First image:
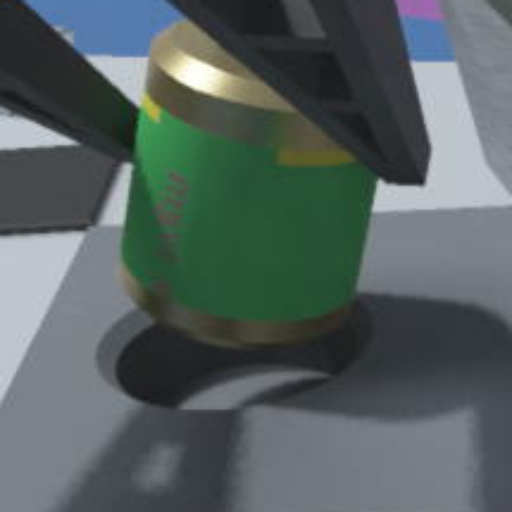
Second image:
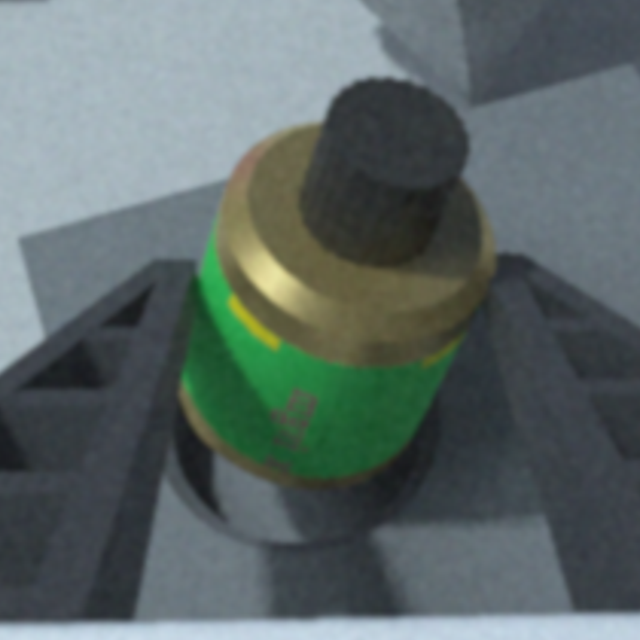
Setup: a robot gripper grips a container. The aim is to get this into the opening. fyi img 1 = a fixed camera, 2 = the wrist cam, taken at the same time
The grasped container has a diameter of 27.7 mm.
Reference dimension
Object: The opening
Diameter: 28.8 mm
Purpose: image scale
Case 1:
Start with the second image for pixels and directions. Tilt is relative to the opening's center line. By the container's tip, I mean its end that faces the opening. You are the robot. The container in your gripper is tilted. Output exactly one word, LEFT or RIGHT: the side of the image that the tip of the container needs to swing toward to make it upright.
RIGHT

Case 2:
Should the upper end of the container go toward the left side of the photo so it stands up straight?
Yes

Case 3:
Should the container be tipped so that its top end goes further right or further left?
left

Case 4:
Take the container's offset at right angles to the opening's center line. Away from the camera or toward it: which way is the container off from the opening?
away

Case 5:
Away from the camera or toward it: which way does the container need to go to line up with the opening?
toward

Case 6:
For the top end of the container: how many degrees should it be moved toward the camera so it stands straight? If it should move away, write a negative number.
+5°
